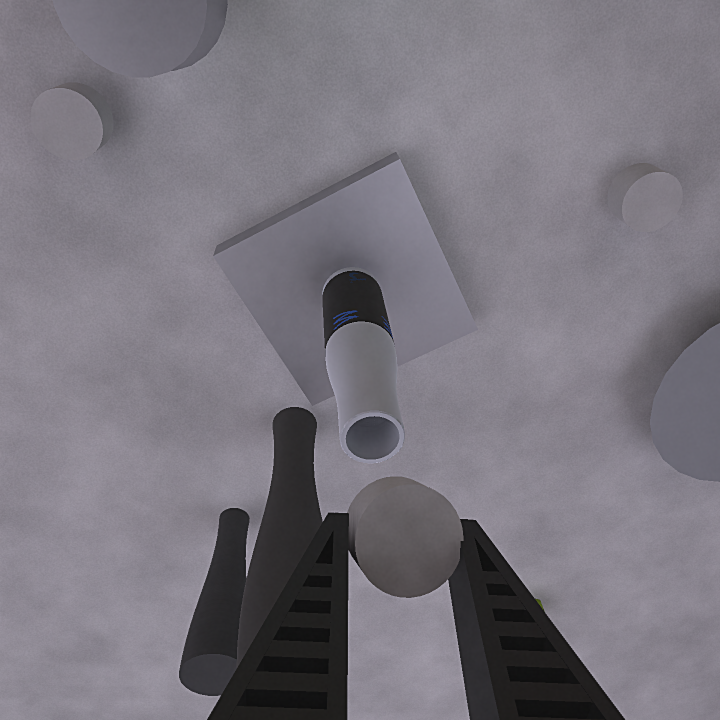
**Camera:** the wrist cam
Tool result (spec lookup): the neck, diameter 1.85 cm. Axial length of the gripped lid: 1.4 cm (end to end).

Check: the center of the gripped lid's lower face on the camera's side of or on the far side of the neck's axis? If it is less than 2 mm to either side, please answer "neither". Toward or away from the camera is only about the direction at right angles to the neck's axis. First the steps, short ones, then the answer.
Leading end at [394, 527], neck at [372, 438]
Gap along the axis ≈ 34.3 mm
Pushed straight on, it lands at [379, 438]
Its miss has a component of 1.3 px away from the camera
Scale that way ≈ 2.85 px/mm
Offset = 1.3 / 2.85 = 0.5 mm
=> neither

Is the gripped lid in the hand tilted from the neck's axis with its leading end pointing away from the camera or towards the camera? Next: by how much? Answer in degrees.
away, 32°

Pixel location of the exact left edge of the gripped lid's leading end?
[344, 537]

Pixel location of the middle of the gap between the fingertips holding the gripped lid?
[398, 541]

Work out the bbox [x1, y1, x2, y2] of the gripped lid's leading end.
[344, 476, 442, 578]

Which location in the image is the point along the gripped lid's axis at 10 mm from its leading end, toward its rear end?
[404, 536]

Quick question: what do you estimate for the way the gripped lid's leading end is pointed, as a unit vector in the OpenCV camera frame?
[-0.18, 0.05, 0.98]

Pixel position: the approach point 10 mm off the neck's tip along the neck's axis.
[375, 461]
